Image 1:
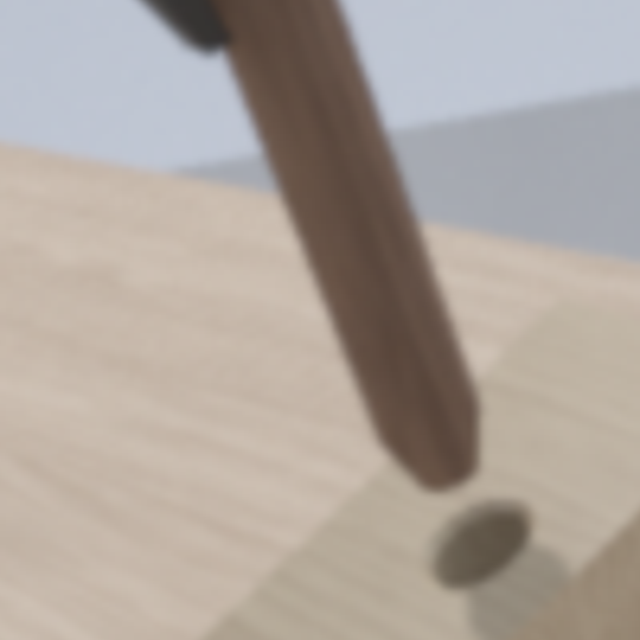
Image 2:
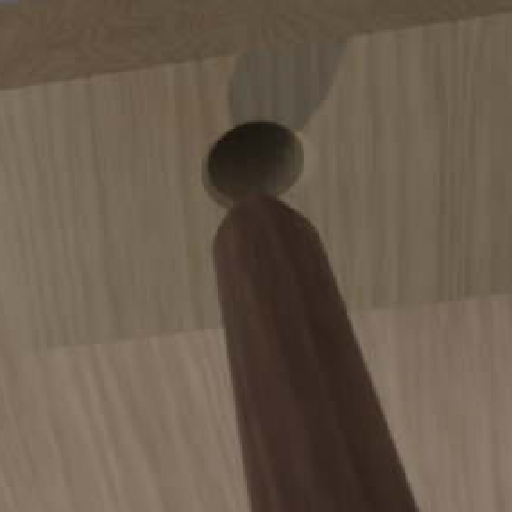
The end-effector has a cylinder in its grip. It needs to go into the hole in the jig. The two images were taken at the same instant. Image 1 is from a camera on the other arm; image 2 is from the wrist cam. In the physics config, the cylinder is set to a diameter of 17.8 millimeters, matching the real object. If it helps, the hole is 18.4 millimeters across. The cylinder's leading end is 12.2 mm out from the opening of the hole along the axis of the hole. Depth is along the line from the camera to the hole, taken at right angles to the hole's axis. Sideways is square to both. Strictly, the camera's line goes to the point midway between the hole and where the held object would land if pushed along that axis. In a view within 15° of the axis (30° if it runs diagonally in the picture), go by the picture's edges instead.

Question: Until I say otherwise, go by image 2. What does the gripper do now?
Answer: Swing the cylinder's back end 6.2 degrees right and 8.1 degrees away from the camera, pivoting on its tip. Shift the cylinder 4.2 mm right and 1.3 mm toward the camera. Then push it straight in.
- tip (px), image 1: (448, 472)
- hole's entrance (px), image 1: (476, 543)
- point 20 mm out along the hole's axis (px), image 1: (419, 455)
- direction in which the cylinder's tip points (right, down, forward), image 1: [0.27, 0.69, 0.67]
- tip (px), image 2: (258, 218)
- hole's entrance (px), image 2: (258, 167)
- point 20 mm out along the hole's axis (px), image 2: (292, 229)
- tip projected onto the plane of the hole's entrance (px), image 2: (240, 181)
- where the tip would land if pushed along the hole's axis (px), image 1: (481, 525)

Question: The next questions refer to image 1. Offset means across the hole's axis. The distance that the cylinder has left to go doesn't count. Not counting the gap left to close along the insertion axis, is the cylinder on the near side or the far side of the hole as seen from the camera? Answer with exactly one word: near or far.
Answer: far

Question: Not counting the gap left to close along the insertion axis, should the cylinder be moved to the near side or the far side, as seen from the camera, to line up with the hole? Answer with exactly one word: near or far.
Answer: near

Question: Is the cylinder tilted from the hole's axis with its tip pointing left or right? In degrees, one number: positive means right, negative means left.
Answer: -9.9

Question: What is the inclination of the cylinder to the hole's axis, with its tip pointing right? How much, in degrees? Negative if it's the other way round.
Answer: -9.9
